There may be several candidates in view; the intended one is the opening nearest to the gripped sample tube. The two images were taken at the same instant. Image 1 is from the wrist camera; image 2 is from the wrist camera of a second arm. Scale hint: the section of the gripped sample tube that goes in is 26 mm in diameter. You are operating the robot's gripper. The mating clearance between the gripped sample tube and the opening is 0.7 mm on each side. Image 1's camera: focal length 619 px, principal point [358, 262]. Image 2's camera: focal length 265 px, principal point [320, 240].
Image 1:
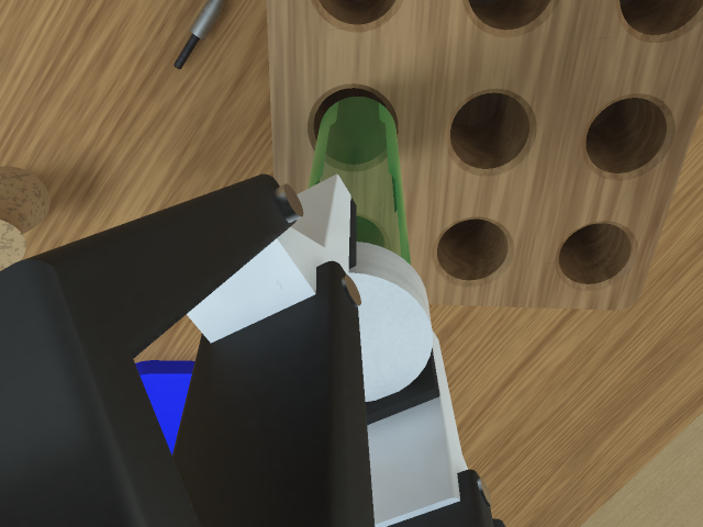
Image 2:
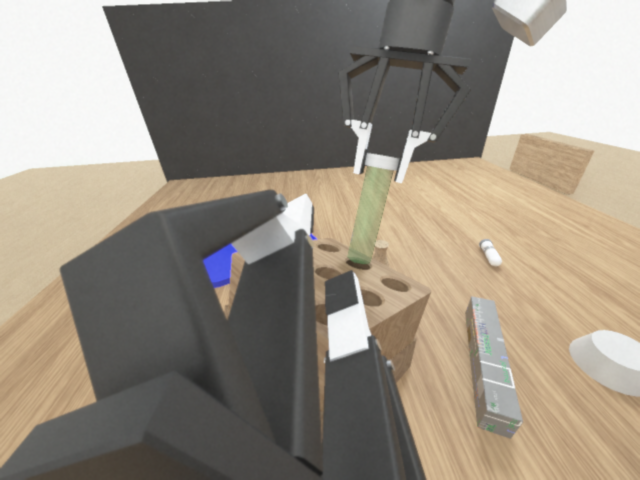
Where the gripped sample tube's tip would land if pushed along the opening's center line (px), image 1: [357, 128]
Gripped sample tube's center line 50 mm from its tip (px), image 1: [355, 199]
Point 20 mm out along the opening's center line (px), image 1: [351, 150]
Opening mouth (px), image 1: [352, 129]
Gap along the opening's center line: 5.1 mm
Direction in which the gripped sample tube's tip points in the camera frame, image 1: [0.01, -0.53, 0.85]
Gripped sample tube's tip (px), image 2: [358, 259]
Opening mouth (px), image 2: [358, 263]
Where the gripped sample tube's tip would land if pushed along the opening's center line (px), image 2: [357, 263]
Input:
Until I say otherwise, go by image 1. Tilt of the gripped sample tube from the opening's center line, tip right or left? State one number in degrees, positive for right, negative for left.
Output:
+0.2
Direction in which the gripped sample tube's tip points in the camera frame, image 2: [-0.17, 0.93, 0.33]
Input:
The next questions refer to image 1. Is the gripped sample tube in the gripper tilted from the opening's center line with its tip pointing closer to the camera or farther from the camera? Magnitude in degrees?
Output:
Closer, 1.1°
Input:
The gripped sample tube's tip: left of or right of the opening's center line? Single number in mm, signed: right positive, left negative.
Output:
+1.7
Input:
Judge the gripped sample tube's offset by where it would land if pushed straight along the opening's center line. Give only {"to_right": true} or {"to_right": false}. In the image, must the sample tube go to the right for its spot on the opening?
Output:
{"to_right": false}
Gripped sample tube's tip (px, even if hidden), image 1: [357, 133]
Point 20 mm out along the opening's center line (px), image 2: [362, 246]
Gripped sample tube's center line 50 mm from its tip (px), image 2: [369, 215]
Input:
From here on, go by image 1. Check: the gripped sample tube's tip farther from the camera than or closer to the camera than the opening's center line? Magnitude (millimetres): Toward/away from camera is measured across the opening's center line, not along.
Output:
Closer, 0.4 mm
